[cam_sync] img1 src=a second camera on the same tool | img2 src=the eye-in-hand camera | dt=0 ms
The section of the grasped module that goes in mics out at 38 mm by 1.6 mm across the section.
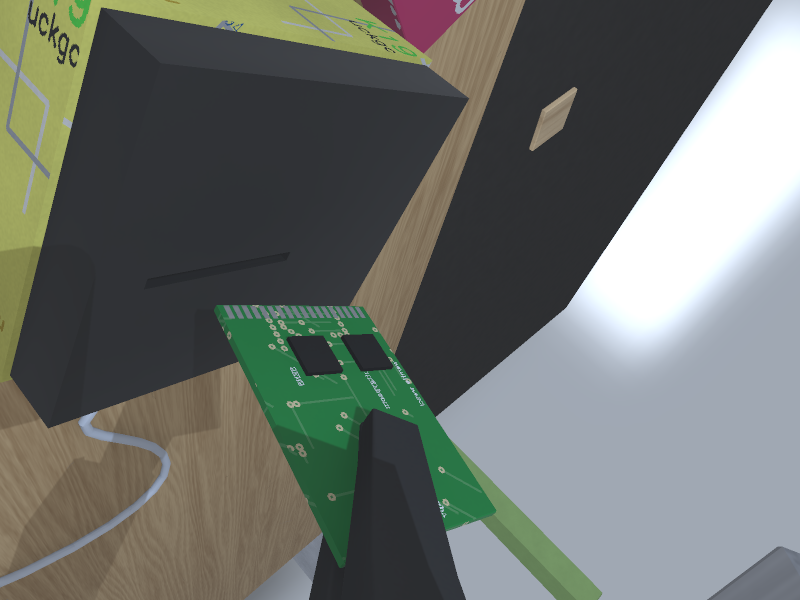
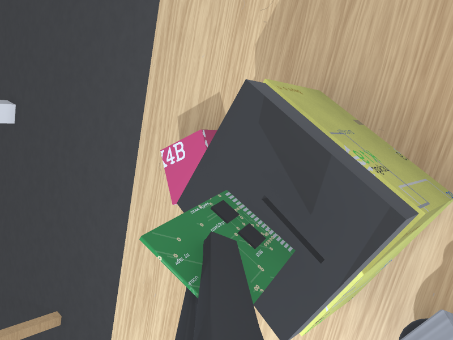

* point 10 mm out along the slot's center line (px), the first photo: [253, 298]

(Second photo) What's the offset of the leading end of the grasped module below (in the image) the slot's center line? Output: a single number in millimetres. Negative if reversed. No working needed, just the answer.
-7
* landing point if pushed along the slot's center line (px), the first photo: [251, 263]

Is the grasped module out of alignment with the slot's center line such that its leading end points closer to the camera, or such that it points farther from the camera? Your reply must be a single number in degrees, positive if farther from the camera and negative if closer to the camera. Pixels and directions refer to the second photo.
10

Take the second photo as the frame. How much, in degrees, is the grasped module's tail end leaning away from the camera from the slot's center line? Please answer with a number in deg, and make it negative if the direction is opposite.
-10
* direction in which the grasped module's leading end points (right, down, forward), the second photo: [0.46, -0.20, 0.86]
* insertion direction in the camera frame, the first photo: [-0.69, -0.65, 0.33]

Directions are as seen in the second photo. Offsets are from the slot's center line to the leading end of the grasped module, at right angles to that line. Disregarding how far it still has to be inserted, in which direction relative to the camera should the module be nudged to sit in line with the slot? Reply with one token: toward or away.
toward
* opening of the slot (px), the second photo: [291, 227]
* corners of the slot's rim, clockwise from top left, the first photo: [147, 278], [290, 251], [286, 260], [143, 289]
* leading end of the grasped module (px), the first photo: [294, 307]
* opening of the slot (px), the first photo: [224, 268]
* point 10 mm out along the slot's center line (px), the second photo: [278, 231]

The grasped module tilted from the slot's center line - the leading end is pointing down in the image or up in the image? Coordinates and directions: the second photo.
up

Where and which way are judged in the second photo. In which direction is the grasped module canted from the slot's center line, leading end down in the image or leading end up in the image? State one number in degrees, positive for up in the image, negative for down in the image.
13
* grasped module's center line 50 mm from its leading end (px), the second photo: [195, 273]
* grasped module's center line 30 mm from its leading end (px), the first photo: [358, 417]
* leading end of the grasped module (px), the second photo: [259, 220]
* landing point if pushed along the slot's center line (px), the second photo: [279, 215]

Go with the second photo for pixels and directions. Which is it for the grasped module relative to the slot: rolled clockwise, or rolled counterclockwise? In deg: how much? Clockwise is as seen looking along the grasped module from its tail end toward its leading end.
clockwise, 1 degree

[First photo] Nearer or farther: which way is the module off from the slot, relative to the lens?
Farther

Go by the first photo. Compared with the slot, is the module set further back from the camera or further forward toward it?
Further back
